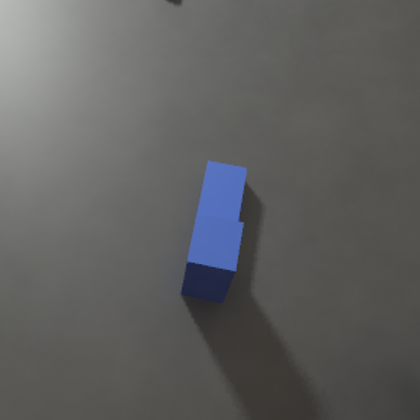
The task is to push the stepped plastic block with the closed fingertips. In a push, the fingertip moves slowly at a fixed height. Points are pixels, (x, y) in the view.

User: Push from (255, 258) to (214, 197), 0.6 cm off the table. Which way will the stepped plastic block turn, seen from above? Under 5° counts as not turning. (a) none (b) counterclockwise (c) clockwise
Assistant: b
